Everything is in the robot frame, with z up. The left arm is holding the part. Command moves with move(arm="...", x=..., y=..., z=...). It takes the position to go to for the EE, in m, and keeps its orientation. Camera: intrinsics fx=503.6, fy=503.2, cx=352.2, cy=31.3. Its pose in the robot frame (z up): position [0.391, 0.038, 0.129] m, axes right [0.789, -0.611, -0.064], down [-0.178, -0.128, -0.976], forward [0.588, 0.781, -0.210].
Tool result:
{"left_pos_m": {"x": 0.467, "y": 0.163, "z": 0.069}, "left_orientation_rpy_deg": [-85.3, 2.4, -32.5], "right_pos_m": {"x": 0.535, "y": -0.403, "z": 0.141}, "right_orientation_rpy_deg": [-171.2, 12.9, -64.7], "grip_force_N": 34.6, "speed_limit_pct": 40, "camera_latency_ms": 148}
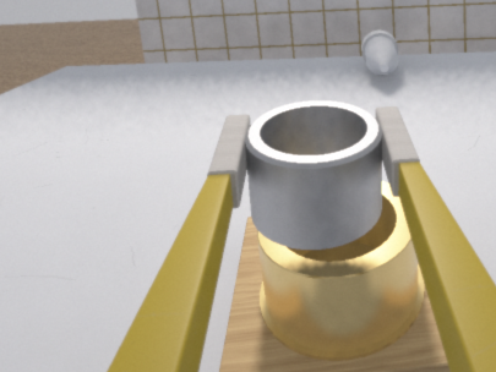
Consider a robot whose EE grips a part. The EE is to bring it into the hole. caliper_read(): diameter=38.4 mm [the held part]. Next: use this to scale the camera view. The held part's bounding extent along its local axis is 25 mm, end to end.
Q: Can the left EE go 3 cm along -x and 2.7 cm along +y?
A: move(arm="left", x=0.437, y=0.190, z=0.069)
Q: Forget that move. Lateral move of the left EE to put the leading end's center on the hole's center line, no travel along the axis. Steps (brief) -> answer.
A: Now at {"x": 0.467, "y": 0.163, "z": 0.069}
Move by {"x": 0.011, "y": 0.006, "z": 0.001}
x: 0.467 + 0.011 = 0.478
y: 0.163 + 0.006 = 0.169
z: 0.069 + 0.001 = 0.070
Answer: move(arm="left", x=0.478, y=0.169, z=0.070)
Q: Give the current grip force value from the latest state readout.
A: 34.6 N
